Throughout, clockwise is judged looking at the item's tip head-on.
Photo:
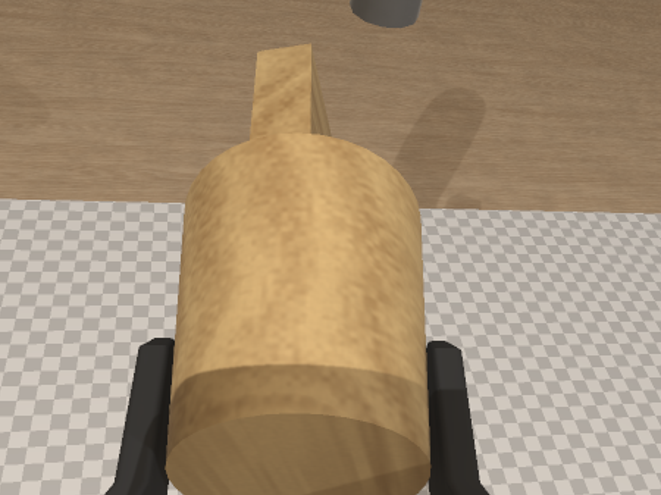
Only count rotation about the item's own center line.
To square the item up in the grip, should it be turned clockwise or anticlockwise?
Anticlockwise

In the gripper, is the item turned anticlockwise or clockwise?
Clockwise
